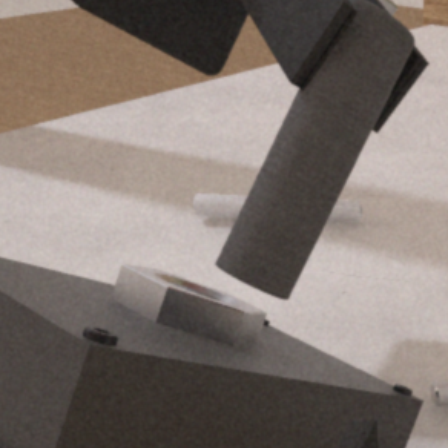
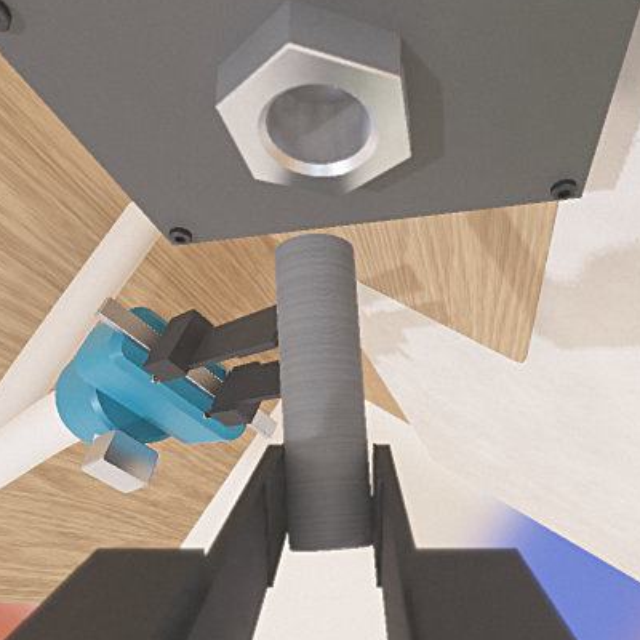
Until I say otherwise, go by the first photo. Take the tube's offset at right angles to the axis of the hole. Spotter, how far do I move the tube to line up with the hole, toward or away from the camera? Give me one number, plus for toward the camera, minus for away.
-26.9 mm
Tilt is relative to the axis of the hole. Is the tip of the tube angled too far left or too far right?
Too far left
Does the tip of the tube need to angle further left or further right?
Further right
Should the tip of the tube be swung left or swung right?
It should be swung right.
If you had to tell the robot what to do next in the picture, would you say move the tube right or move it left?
I'd say move it left.
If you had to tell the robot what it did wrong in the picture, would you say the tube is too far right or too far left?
I'd say it's too far right.
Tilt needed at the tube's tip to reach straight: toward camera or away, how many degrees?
Toward, 3°
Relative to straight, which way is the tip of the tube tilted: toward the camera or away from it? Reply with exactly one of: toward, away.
away
